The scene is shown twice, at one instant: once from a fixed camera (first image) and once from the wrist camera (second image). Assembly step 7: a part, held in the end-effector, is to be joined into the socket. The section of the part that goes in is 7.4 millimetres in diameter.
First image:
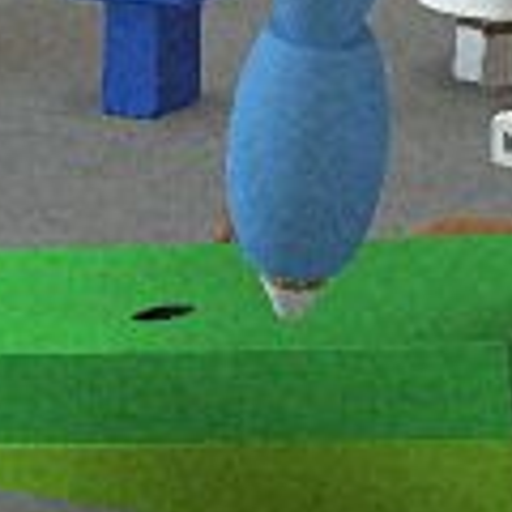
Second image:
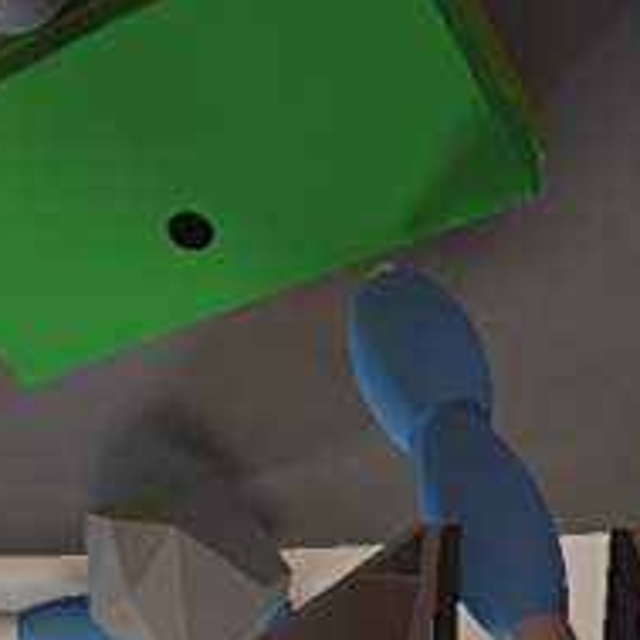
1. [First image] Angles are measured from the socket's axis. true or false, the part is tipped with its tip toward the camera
false

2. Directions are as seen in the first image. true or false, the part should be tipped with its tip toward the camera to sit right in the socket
true

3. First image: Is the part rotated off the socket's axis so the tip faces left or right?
Left

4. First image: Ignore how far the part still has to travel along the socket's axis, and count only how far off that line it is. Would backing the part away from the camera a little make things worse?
No

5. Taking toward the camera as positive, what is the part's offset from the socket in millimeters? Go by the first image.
27.3 mm
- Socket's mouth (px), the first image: [163, 313]
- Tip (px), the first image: [291, 312]
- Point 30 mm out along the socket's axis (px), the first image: [136, 74]
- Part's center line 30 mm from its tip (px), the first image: [315, 77]
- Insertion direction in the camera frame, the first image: [0.11, 0.99, 0.02]
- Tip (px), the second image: [382, 270]
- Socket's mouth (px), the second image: [190, 231]
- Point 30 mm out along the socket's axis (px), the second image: [149, 359]
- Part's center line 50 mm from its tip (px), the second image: [481, 508]
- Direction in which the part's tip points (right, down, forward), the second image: [-0.31, -0.66, 0.69]
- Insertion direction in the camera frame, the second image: [0.02, -0.68, 0.73]
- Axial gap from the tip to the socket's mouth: 4.1 mm
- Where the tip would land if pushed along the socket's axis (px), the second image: [384, 254]
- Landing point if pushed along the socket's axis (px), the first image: [294, 346]
